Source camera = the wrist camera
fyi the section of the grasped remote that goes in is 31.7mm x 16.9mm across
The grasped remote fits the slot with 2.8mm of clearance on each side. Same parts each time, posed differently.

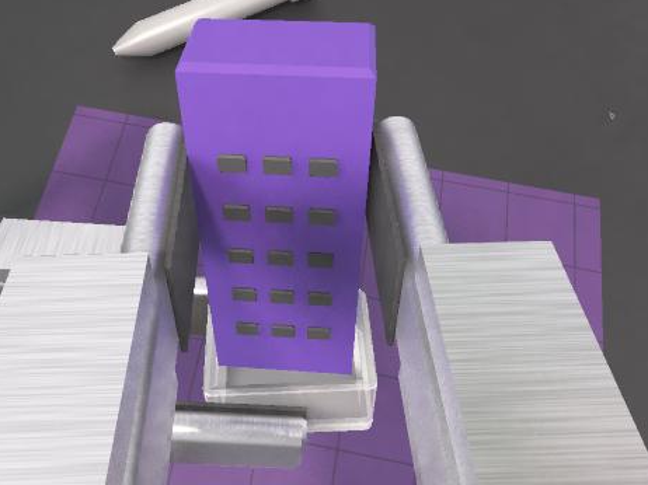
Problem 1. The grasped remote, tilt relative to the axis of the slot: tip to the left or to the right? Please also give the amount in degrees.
left, 1.4°
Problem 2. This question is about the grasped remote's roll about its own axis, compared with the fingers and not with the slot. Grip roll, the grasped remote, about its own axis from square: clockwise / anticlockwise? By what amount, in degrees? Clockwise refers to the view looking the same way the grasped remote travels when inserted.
clockwise, 6.4°
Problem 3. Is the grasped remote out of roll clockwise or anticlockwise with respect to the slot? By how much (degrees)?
clockwise, 6.4°
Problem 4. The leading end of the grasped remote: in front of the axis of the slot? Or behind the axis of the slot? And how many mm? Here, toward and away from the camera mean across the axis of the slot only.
in front, 7.3 mm
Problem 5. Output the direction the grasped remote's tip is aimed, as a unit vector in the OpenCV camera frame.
[0.01, 0.77, 0.64]
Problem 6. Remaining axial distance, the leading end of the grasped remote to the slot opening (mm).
11.4 mm

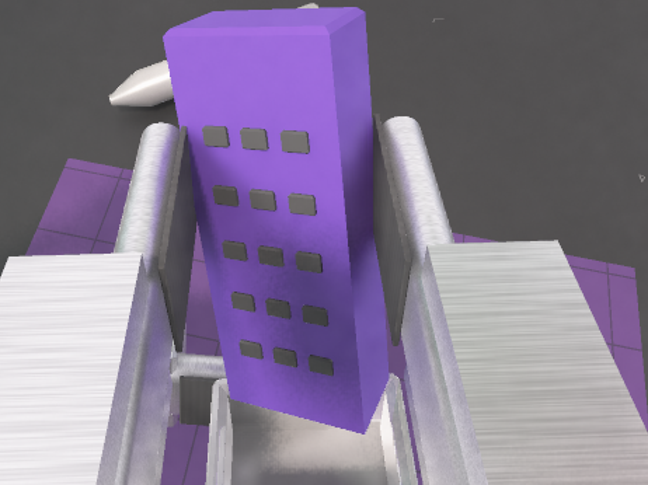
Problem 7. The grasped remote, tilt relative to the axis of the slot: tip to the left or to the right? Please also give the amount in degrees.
right, 6.1°
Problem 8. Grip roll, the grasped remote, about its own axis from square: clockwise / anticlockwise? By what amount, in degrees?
clockwise, 26.3°
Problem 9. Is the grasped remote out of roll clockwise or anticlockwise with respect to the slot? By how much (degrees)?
clockwise, 25.5°
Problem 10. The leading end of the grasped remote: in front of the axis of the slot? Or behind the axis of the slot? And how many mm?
behind, 7.1 mm
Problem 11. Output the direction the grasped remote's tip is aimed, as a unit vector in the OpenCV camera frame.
[0.11, 0.92, 0.38]
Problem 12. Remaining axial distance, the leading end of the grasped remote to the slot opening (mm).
5.3 mm

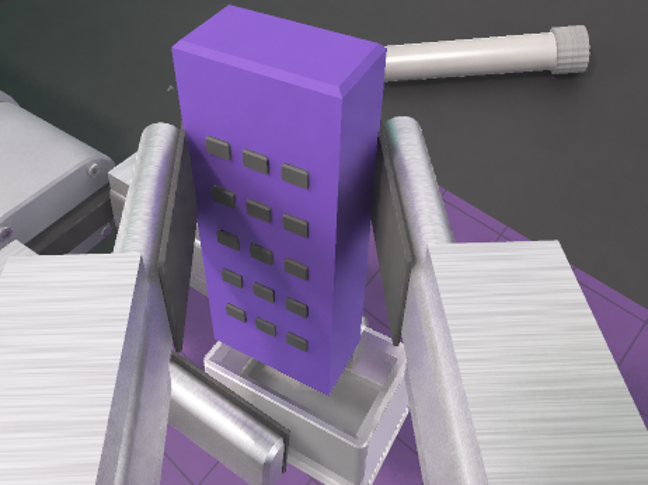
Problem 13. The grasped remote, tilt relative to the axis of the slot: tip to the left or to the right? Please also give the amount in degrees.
left, 1.8°
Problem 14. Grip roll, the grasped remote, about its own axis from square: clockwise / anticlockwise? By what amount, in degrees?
clockwise, 31.2°
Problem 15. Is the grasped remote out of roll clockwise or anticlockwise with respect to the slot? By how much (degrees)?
anticlockwise, 2.0°
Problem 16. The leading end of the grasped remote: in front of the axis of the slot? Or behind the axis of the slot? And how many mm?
behind, 3.5 mm
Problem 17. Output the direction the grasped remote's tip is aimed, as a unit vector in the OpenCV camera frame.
[0.01, 0.77, 0.64]
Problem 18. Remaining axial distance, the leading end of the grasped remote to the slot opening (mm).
0.9 mm

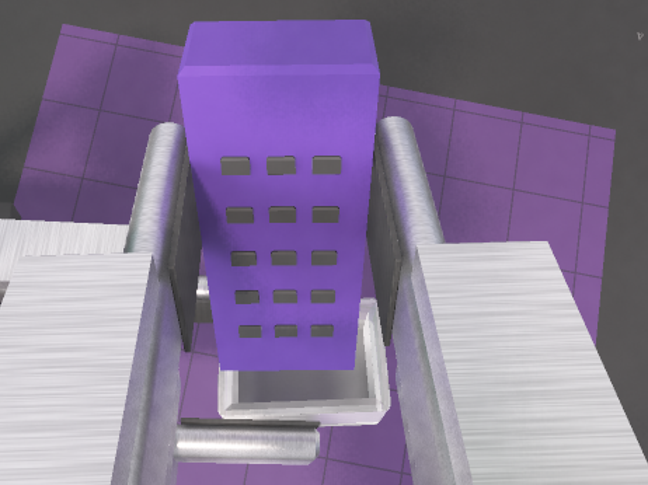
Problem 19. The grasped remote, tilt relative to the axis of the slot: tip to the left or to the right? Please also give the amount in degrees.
left, 0.3°
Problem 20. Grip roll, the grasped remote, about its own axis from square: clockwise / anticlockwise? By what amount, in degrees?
clockwise, 1.6°
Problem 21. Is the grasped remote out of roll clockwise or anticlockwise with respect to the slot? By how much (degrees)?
clockwise, 1.6°
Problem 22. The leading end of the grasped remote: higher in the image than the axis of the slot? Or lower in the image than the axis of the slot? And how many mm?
lower, 0.1 mm
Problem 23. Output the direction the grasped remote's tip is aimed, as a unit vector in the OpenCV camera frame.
[0.01, 0.77, 0.64]
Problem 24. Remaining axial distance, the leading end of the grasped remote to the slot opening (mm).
Unclear from nearly end-on: about 2 to 21 mm. A side view would help.
